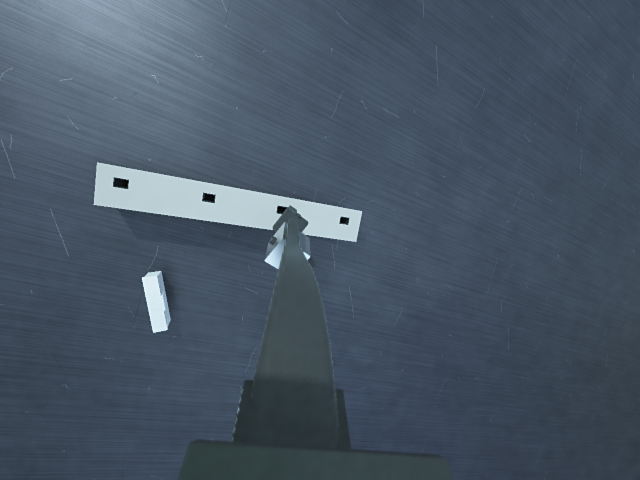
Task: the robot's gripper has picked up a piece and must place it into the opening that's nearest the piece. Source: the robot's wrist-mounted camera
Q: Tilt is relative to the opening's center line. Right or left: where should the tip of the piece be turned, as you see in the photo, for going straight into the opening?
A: left
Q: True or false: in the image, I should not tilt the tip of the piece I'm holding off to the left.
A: False
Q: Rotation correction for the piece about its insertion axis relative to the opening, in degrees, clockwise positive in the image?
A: -25
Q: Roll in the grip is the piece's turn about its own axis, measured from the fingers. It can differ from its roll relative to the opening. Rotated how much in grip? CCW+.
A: -26°
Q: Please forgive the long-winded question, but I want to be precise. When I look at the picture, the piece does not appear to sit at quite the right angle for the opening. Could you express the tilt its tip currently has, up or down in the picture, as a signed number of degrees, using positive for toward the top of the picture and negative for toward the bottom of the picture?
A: +17°
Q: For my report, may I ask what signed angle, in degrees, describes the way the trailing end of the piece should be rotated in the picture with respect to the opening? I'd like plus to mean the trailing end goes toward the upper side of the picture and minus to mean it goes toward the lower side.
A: +17°
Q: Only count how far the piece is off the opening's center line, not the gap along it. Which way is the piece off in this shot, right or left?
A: It's off to the right.
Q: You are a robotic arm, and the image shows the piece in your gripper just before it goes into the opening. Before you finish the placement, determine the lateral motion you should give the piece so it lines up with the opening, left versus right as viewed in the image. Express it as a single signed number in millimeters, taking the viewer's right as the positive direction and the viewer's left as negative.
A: -5.9 mm
